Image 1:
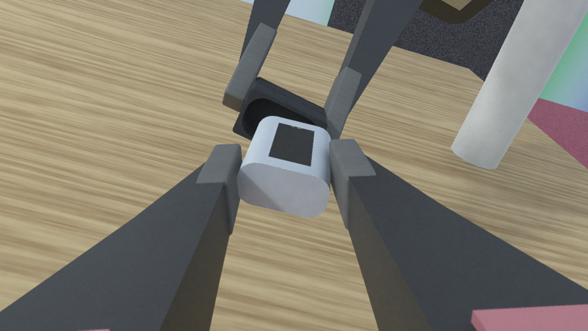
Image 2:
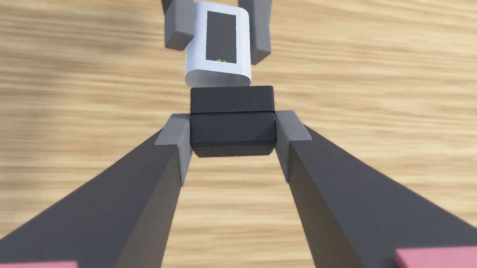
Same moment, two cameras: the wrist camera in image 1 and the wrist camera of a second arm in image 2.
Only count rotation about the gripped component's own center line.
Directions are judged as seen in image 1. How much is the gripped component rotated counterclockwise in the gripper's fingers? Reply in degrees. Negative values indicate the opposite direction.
-14.5

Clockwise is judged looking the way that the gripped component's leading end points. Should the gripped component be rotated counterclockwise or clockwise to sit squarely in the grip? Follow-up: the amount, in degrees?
counterclockwise, 14.5°

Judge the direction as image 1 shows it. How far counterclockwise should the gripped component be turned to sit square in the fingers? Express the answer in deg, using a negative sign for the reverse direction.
+14.5

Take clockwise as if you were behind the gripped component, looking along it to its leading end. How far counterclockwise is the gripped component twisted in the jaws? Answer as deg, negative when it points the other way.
-14.5
